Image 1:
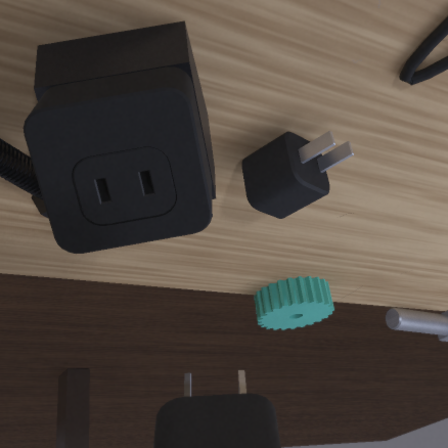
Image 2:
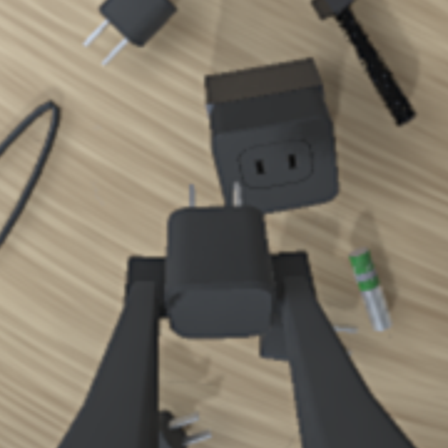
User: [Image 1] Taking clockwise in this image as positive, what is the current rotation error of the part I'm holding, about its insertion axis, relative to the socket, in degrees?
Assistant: +10°
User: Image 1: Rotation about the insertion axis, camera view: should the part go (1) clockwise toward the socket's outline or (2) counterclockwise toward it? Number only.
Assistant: 2
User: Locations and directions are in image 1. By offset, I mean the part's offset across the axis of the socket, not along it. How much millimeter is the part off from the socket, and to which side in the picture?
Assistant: 27.7 mm to the right
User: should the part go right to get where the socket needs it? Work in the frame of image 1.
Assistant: no
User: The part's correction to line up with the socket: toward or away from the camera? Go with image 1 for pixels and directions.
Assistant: Toward
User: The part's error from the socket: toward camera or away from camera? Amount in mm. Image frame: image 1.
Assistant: Away from camera, 26.5 mm.
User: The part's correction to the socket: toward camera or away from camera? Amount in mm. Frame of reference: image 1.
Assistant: Toward camera, 26.5 mm.
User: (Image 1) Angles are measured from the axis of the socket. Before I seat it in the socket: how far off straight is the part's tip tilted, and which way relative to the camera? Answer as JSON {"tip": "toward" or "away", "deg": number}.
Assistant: {"tip": "away", "deg": 2}
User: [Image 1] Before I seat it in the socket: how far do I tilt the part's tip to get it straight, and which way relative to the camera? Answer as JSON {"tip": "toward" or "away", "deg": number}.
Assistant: {"tip": "toward", "deg": 2}
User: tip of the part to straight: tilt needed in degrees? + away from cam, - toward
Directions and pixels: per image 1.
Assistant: -2°
